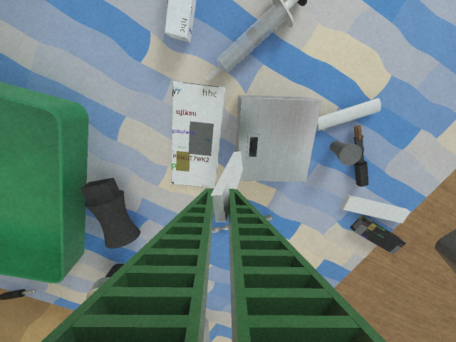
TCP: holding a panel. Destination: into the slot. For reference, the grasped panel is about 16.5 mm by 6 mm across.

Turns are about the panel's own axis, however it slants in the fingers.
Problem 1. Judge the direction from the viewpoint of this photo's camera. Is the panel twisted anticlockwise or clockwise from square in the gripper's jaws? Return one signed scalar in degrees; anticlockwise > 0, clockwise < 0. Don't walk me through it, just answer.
9
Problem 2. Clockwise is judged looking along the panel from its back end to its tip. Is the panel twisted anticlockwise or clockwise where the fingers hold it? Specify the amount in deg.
9° anticlockwise
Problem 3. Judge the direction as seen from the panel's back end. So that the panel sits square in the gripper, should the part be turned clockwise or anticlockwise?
Clockwise
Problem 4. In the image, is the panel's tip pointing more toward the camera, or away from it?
Away
